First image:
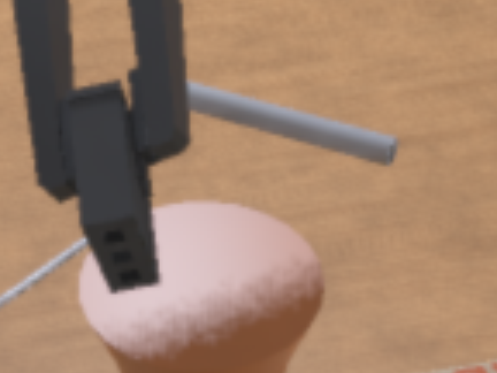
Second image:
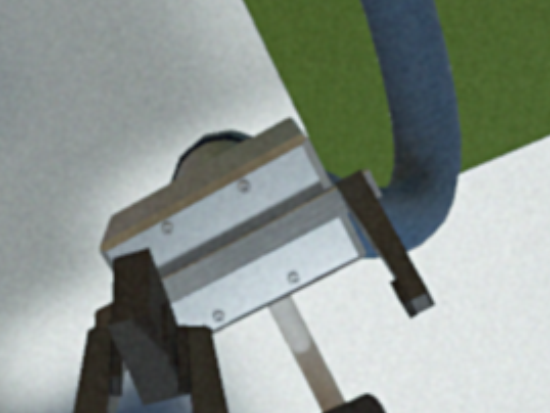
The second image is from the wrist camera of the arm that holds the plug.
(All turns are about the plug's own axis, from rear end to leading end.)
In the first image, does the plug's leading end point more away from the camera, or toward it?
Toward

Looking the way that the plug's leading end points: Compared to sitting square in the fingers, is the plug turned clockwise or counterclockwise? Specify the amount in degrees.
Counterclockwise, 17 degrees

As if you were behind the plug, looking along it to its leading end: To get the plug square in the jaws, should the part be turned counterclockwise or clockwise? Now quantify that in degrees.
Clockwise, 17 degrees

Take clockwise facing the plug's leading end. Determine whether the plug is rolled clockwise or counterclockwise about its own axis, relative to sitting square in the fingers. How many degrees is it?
Clockwise, 17 degrees

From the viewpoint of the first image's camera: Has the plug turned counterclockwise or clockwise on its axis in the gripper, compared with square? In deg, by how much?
Clockwise, 17 degrees
